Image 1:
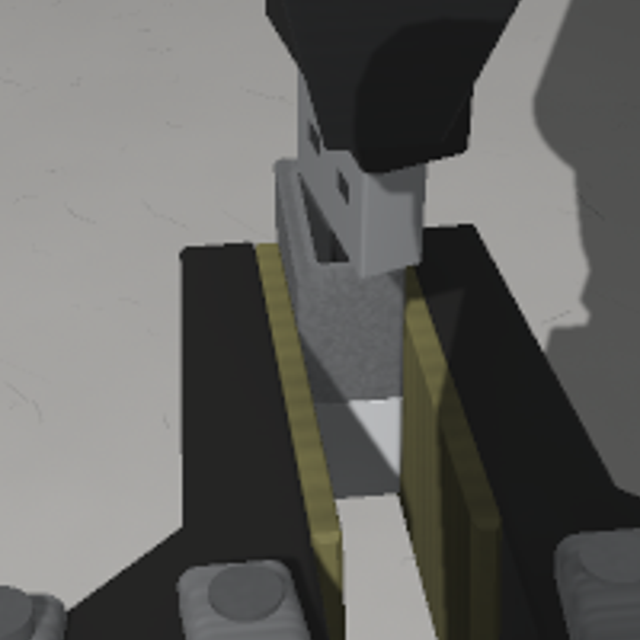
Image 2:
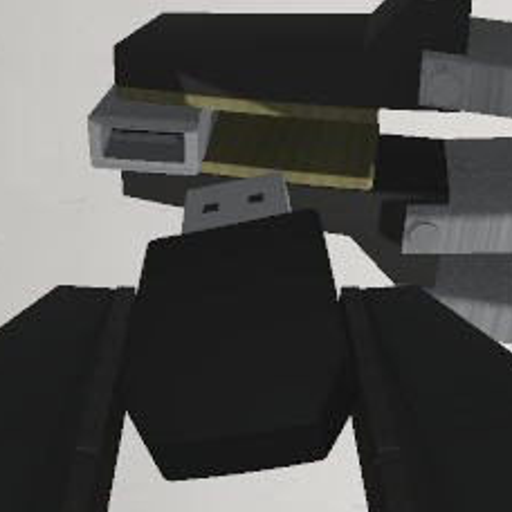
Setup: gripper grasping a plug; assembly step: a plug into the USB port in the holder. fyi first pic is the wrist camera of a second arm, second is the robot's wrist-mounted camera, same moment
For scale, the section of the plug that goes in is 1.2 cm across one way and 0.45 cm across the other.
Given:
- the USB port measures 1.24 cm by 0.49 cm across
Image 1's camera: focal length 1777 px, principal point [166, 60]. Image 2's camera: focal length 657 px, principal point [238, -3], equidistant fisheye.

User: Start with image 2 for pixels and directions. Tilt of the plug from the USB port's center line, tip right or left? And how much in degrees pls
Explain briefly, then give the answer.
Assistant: Tip at [238, 195]
30 mm back along its center line: [238, 365]
If it were straight, that would be at [201, 365]
The difference has a component of 33.7 px right
At about 11.76 px/mm, that's 33.7 / 11.76 = 2.9 mm
Its back end leans asin(2.9 / 30) = 6° that way, so its tip points left
=> left, 6°
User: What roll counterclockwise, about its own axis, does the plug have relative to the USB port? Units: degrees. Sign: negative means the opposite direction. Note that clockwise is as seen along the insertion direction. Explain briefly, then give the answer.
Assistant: Across its tip, its midline runs from [191, 204] to [285, 184]
Matched to the USB port, that would run from [189, 194] to [286, 194]
So it's rolled about 14° counterclockwise
=> 14
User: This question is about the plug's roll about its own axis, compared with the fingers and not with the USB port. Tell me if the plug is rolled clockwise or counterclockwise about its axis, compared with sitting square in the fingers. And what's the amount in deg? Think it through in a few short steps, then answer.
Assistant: Across its tip, its midline runs from [191, 204] to [285, 184]
Square in the fingers, that would run from [189, 194] to [286, 194]
So it's rolled about 14° counterclockwise
=> counterclockwise, 14°
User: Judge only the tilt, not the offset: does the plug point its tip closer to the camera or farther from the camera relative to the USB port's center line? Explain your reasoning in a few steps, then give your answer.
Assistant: Tip at [238, 195]
30 mm back along its center line: [238, 365]
If it were straight, that would be at [201, 365]
The difference has a component of 10.1 px closer to the camera
At about 8.2 px/mm, that's 10.1 / 8.2 = 1.2 mm
Its back end leans asin(1.2 / 30) = 2° that way, so its tip points farther from the camera
=> farther
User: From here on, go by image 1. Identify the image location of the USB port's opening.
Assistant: [336, 213]
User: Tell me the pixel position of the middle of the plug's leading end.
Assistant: [357, 215]
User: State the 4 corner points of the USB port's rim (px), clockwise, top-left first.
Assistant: [297, 170], [355, 166], [379, 259], [316, 264]
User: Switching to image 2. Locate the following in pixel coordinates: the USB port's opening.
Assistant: [142, 145]
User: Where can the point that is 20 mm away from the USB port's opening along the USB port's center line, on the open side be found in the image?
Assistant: [101, 218]
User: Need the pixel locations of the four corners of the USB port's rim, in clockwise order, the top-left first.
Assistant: [99, 127], [184, 132], [185, 163], [102, 157]
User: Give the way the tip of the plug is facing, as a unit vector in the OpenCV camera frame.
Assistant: [0.00, -0.21, 0.98]
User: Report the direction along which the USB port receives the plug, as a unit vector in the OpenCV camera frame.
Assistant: [0.10, -0.22, 0.97]
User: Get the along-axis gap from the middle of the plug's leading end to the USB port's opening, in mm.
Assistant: 11.2 mm
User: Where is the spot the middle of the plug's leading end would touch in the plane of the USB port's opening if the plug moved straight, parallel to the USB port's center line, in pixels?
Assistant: [246, 155]
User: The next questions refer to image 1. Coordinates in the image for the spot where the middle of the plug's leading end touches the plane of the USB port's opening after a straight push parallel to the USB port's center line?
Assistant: [357, 337]
